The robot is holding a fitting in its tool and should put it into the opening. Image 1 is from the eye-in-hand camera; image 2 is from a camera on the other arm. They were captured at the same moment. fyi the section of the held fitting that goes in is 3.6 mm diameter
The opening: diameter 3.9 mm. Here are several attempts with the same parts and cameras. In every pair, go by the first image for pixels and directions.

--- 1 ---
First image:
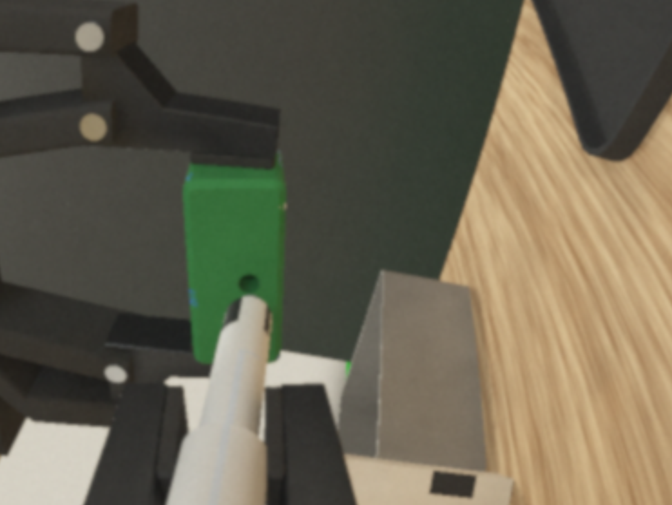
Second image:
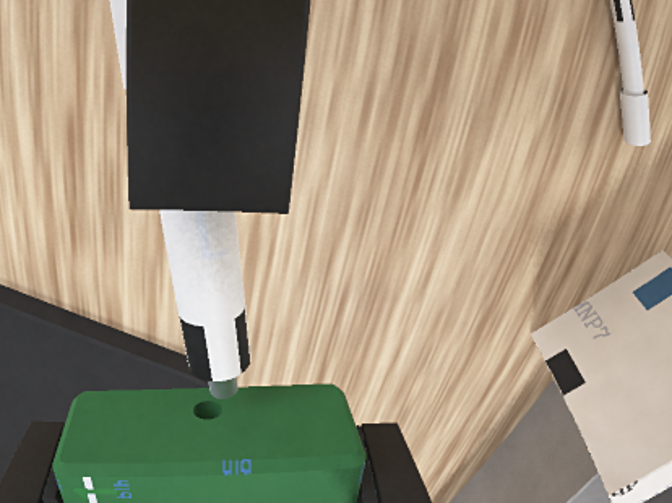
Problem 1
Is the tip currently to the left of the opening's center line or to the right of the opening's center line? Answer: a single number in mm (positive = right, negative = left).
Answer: +0.3
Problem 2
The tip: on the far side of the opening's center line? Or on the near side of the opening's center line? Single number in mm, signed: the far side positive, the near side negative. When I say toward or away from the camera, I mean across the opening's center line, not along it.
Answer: +2.2
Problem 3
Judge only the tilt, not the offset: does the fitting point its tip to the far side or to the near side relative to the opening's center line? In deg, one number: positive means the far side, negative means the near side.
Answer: +5.5
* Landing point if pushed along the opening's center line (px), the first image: [251, 294]

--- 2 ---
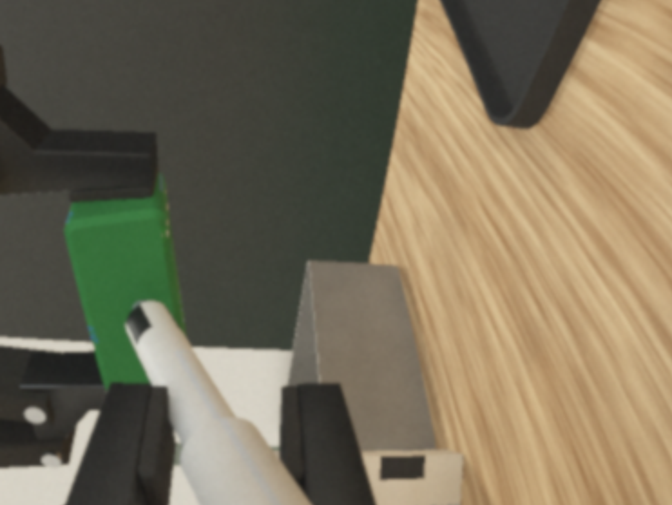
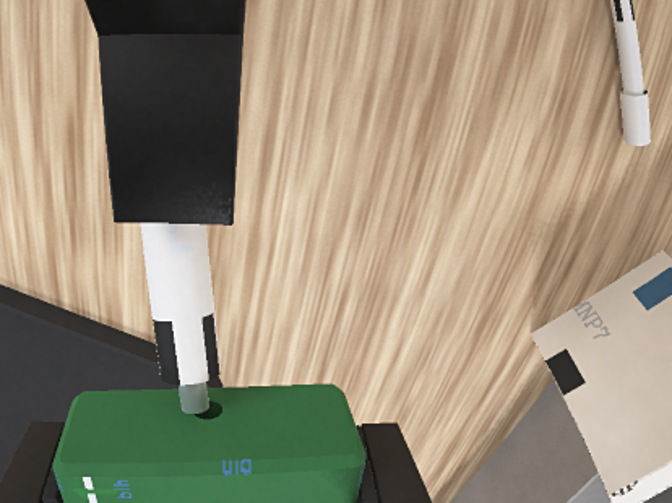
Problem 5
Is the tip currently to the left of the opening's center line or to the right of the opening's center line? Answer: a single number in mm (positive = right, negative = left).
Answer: -0.7
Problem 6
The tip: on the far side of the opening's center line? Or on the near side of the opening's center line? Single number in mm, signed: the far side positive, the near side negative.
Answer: -1.5
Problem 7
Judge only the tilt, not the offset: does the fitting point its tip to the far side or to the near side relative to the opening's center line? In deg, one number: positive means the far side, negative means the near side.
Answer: +6.9
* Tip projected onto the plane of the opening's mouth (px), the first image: [141, 307]

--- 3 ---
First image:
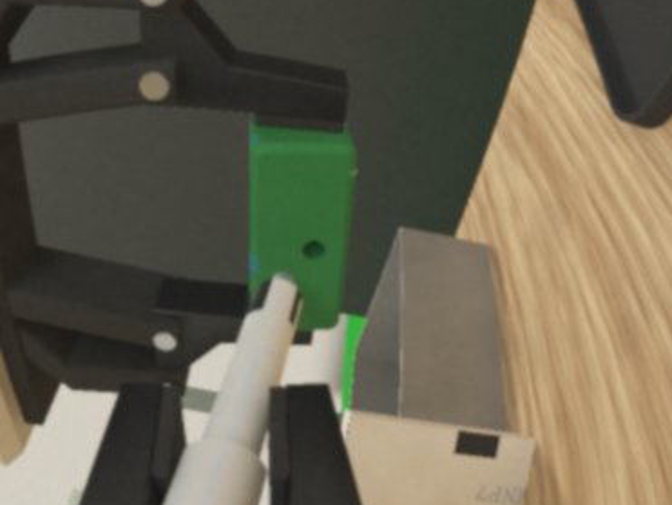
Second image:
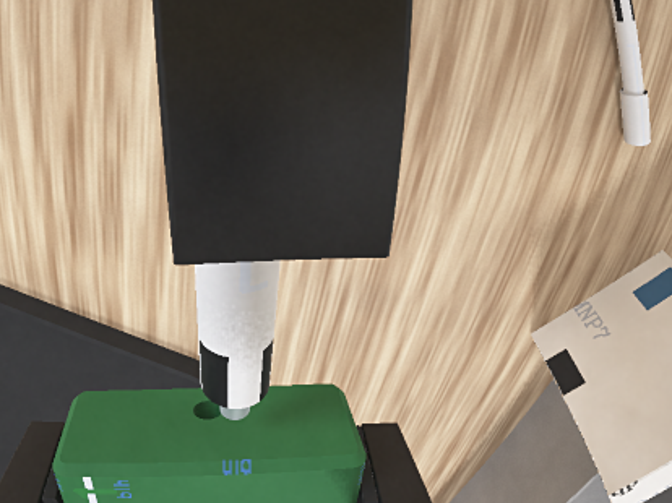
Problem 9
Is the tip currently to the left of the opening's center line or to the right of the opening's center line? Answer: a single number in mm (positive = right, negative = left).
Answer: -5.5
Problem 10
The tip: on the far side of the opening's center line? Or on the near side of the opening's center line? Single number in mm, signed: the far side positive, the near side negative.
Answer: +2.5
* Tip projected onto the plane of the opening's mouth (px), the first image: [283, 266]

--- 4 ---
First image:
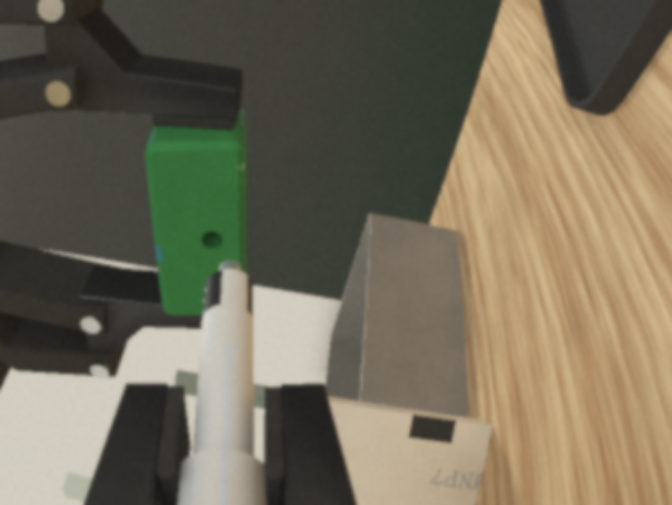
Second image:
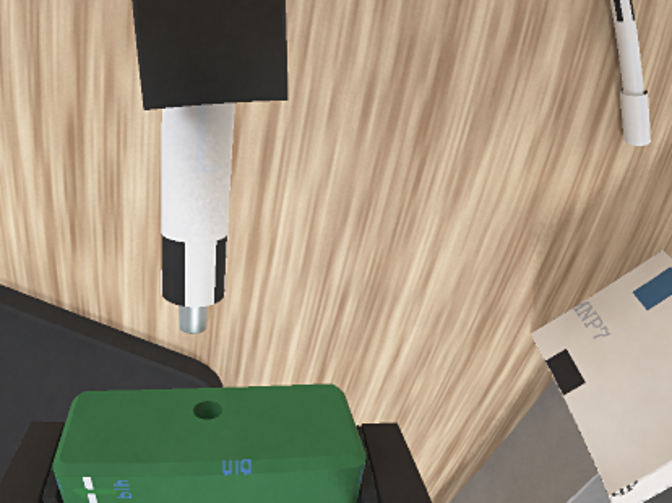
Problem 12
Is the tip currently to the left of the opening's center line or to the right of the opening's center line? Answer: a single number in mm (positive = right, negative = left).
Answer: +3.4
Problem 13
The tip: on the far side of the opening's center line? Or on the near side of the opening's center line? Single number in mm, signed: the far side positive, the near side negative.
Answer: -1.8
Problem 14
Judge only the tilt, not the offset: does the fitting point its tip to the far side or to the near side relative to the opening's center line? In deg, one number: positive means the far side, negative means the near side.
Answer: -3.3
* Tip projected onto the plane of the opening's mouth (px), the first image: [231, 233]

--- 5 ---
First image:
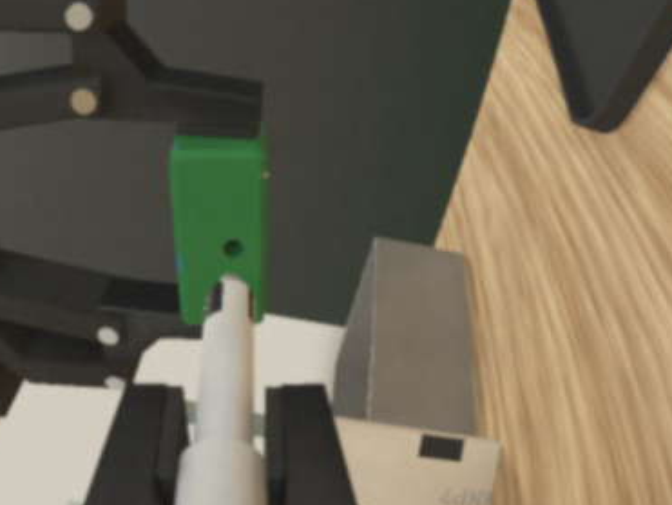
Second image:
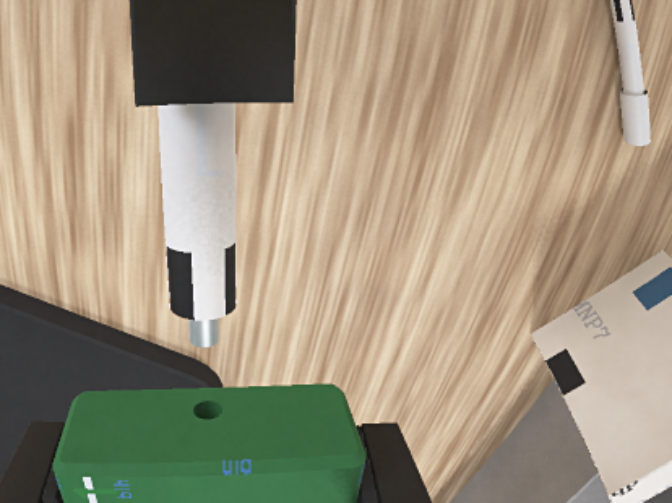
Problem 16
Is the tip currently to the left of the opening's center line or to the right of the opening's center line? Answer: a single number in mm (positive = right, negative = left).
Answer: 0.0
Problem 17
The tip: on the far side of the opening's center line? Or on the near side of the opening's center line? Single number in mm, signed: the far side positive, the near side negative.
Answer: 0.0
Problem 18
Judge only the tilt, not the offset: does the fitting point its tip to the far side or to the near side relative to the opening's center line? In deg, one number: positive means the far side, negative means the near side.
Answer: 0.0
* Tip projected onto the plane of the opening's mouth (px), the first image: [233, 248]

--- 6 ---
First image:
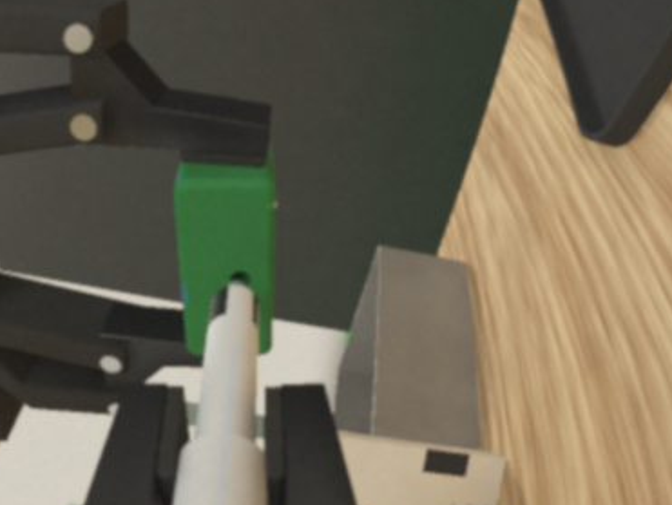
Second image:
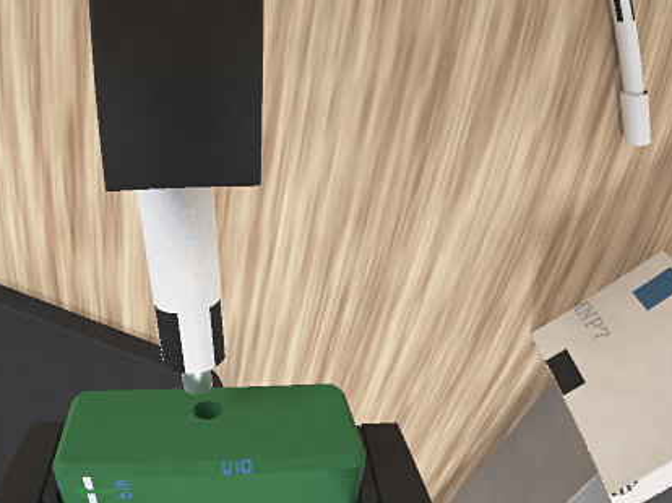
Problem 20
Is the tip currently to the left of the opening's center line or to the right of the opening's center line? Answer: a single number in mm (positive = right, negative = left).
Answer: -0.6
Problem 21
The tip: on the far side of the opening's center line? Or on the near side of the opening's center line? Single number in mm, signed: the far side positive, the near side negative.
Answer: -1.0
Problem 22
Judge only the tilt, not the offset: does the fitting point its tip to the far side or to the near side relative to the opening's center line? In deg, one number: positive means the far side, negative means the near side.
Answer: +3.0
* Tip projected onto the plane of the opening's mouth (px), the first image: [237, 275]
